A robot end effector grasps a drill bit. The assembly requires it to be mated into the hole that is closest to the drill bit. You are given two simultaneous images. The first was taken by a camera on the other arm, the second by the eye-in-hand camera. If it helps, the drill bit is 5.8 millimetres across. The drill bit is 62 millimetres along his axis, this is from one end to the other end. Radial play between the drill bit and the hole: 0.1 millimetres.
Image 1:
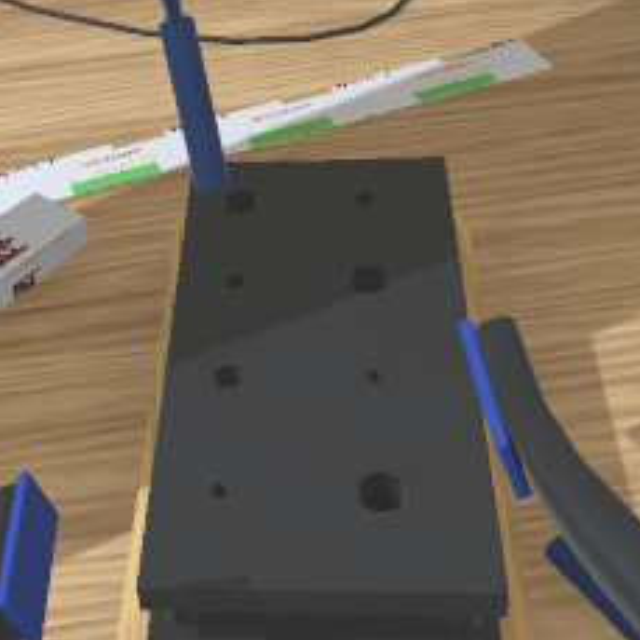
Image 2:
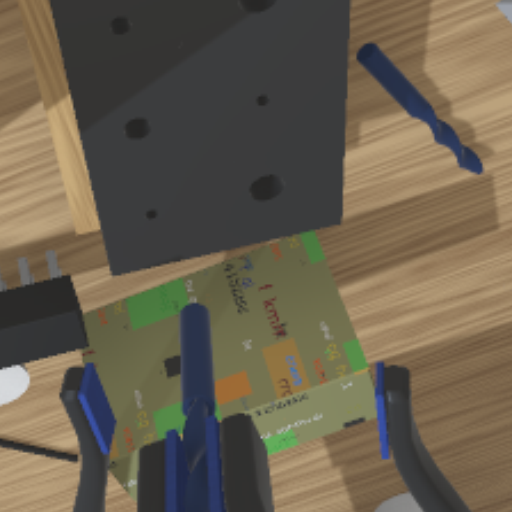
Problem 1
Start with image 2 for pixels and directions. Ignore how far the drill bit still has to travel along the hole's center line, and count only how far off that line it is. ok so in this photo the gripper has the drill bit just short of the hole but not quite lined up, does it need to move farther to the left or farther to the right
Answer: farther to the left
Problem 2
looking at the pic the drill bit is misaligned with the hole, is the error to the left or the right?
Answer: to the right
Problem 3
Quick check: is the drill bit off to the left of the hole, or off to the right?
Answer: It's off to the right.
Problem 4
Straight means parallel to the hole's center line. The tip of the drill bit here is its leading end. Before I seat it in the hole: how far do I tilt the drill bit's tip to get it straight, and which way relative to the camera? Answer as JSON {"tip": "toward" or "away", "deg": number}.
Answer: {"tip": "toward", "deg": 20}
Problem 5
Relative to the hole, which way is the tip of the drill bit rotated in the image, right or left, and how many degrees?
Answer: Right, 8 degrees
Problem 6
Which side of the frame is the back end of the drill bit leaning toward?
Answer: Left
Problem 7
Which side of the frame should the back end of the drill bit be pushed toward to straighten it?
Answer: Right
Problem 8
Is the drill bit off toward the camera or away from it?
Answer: away
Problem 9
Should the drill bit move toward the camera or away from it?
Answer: toward
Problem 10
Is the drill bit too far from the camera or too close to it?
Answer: Too far from the camera, by 4.2 mm.
